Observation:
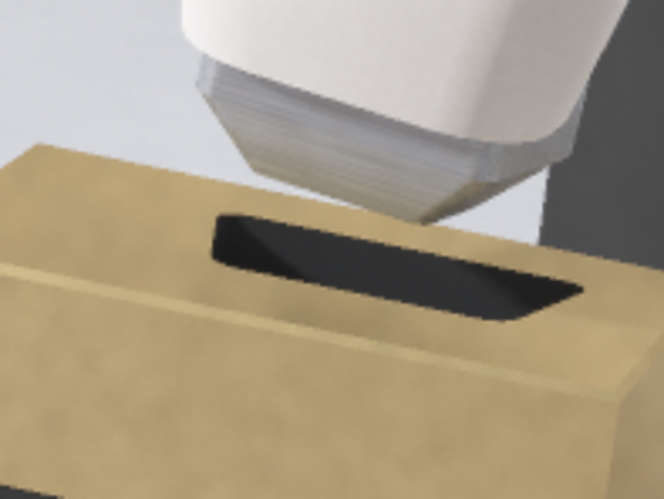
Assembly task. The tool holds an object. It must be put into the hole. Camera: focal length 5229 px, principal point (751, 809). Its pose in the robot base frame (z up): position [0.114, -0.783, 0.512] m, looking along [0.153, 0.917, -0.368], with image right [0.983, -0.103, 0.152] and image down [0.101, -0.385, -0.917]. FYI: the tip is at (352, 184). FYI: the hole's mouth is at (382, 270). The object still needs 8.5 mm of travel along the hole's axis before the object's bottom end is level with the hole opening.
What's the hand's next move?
Tilt the object's upper end 5° left and 4° away from the camera, pivoting on its tip. Shift the object 3 mm right and 4 mm away from the camera. Then slide it straight in.
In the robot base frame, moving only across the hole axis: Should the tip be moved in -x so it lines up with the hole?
No
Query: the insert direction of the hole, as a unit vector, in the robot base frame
[0.00, 0.00, -1.00]
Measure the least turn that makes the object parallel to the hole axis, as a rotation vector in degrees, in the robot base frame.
[-4, -5, 0]
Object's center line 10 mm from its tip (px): (376, 75)
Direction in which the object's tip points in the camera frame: [-0.24, 0.88, 0.42]
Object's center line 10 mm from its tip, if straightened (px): (366, 71)
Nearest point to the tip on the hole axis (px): (394, 176)
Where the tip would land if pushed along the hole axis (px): (340, 279)
